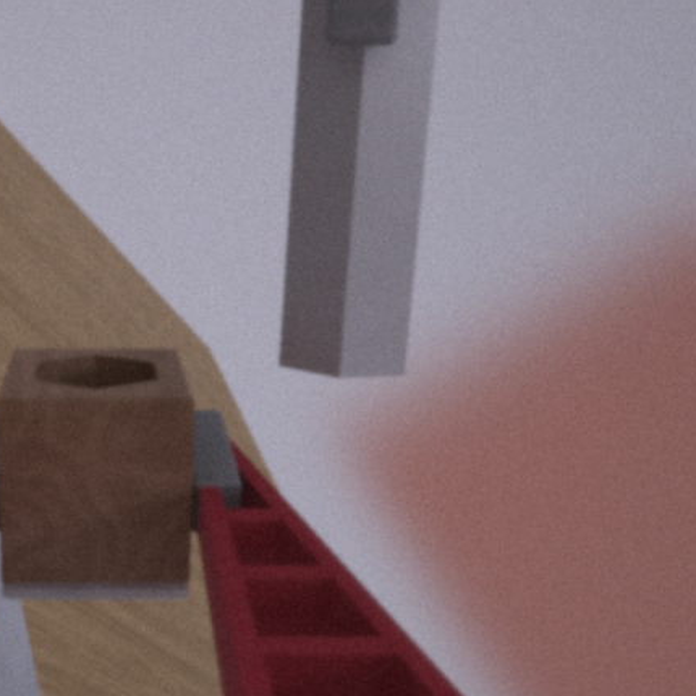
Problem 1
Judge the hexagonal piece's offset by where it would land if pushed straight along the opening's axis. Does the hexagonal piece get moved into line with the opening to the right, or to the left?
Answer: left
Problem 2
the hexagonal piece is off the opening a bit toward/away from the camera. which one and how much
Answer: away, 4.6 mm
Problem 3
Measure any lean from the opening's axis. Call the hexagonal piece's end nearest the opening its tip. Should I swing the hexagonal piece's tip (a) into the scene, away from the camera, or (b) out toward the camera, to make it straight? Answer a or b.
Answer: a
